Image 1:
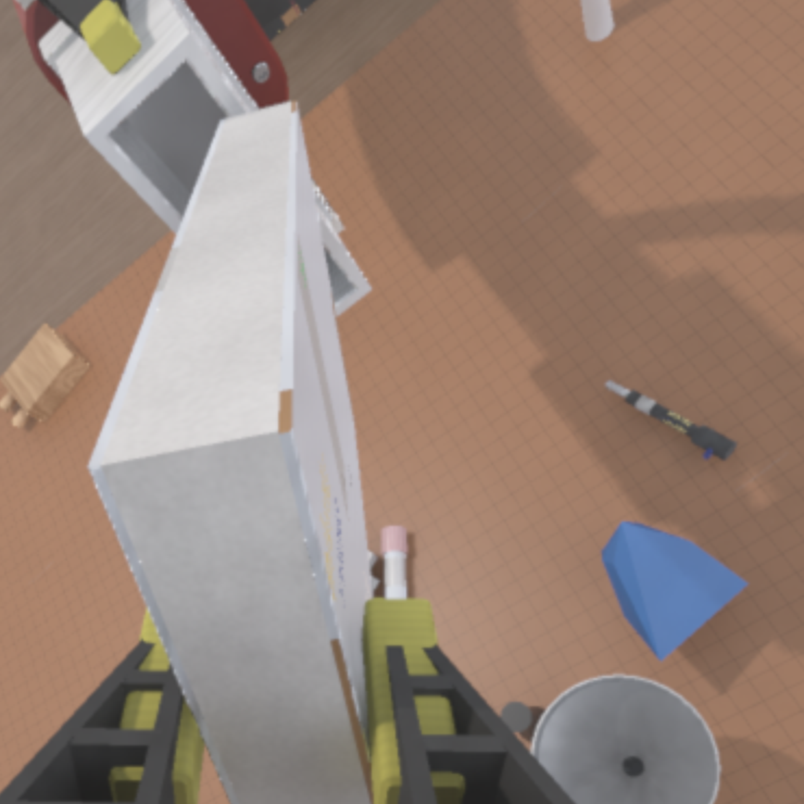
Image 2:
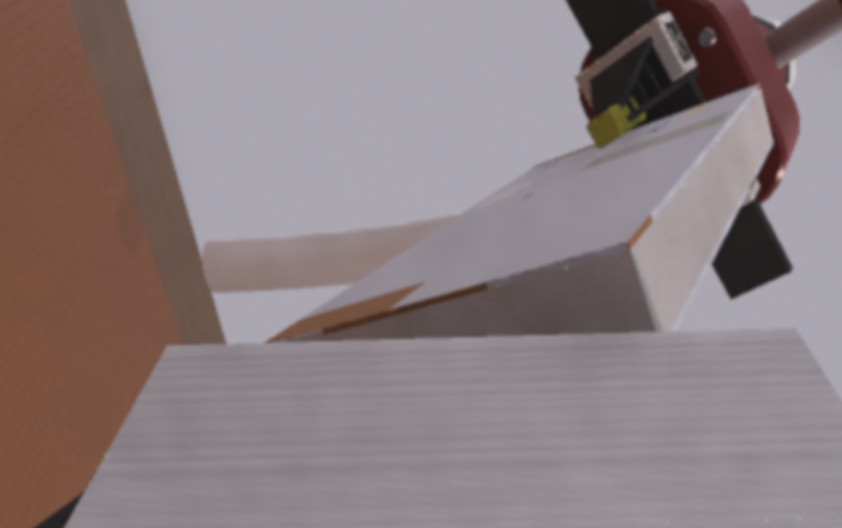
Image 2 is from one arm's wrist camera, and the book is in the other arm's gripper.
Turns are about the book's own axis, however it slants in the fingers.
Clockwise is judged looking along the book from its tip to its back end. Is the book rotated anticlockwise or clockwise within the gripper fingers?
Clockwise
